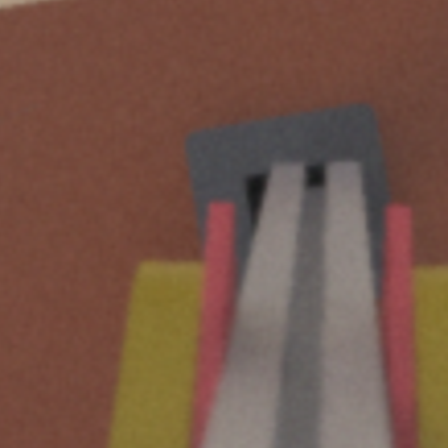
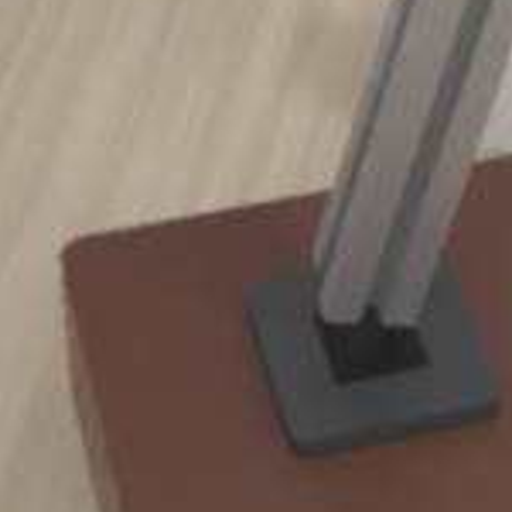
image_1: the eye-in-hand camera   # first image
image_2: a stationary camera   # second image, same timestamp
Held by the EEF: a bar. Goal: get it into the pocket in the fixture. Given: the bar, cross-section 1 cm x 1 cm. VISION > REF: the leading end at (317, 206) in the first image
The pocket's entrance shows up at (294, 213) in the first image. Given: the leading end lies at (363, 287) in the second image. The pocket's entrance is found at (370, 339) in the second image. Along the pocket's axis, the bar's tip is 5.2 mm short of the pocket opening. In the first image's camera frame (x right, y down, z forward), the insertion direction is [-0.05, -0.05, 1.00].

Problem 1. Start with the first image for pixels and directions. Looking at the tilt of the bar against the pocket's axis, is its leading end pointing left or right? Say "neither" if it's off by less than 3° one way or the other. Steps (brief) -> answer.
Leading end at (317, 206)
50 mm back along its center line: (312, 299)
If it were straight, that would be at (325, 177)
The difference has a component of 13.2 px left
At about 11.42 px/mm, that's 13.2 / 11.42 = 1.2 mm
Its upper end leans asin(1.2 / 50) = 1° that way, so its leading end points right
So: neither

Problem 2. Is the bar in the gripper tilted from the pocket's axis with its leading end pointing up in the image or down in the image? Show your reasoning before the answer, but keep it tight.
Leading end at (317, 206)
50 mm back along its center line: (312, 299)
If it were straight, that would be at (325, 177)
The difference has a component of 121.4 px down in the image
At about 11.55 px/mm, that's 121.4 / 11.55 = 10.5 mm
Its upper end leans asin(10.5 / 50) = 12° that way, so its leading end points up in the image
So: up

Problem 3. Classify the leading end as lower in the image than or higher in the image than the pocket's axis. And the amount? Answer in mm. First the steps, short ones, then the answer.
Leading end at (317, 206), pocket at (294, 213)
Gap along the axis ≈ 5.2 mm
Pushed straight in, it lands at (316, 208)
Its miss has a component of 5.2 px up in the image
Scale that way ≈ 8.45 px/mm
Offset = 5.2 / 8.45 = 0.6 mm
So: higher, 0.6 mm
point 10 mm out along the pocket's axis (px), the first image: (294, 209)
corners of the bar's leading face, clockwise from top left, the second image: (312, 250), (400, 255), (414, 326), (324, 321)
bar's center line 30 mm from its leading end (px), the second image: (430, 85)
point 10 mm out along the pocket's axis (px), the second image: (372, 274)
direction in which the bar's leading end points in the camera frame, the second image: [-0.23, 0.79, 0.57]
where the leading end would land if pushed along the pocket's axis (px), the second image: (362, 320)
